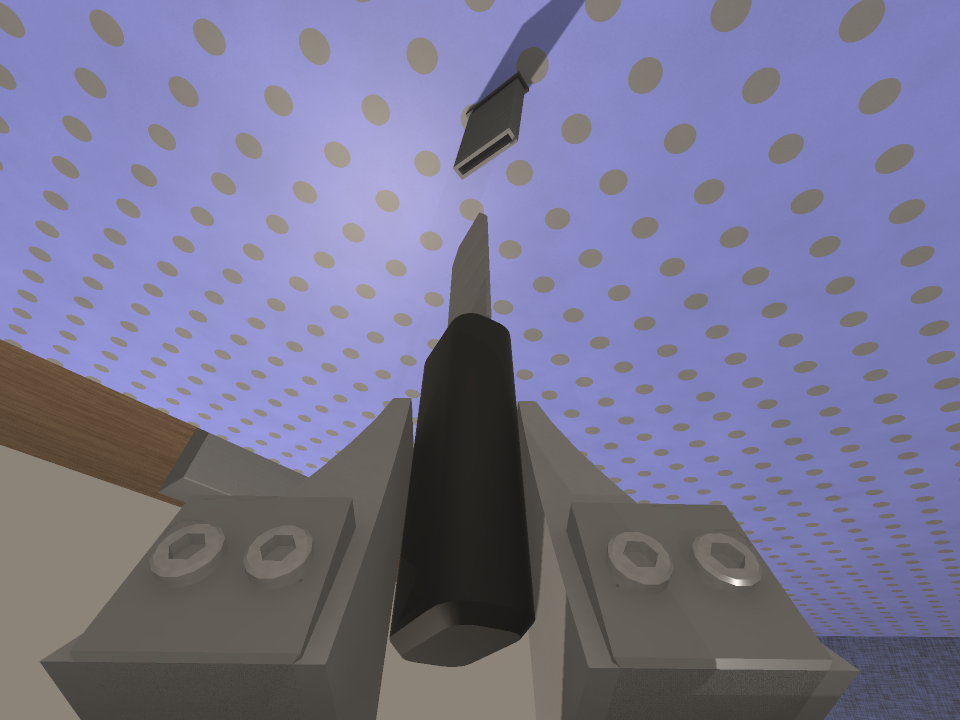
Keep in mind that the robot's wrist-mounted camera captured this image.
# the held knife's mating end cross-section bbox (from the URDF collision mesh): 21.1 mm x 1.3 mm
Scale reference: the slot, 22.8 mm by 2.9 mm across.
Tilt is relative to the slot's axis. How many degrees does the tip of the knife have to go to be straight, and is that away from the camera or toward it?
9°, toward the camera

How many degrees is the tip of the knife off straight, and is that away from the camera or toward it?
9°, away from the camera

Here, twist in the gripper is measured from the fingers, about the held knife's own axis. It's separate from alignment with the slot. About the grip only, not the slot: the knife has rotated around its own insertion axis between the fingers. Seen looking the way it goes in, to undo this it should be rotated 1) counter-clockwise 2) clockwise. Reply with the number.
1

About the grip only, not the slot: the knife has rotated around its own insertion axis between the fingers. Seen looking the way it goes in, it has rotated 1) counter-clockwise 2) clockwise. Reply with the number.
2

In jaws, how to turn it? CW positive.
-28°

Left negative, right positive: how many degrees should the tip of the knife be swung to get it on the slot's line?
5°

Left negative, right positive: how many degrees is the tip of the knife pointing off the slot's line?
-5°

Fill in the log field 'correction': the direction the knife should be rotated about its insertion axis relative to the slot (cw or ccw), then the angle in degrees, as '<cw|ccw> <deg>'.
cw 24

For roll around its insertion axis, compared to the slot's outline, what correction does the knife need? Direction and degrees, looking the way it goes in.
Clockwise 24°

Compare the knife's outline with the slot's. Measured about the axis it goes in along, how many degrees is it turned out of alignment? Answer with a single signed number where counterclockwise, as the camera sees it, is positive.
+24 degrees

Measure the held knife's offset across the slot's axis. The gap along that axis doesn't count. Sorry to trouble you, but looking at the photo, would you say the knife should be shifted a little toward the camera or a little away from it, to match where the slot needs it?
toward

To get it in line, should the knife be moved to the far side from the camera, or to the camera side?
To the camera side, 10.8 mm.

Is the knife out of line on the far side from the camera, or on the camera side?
On the far side from the camera, 10.8 mm.
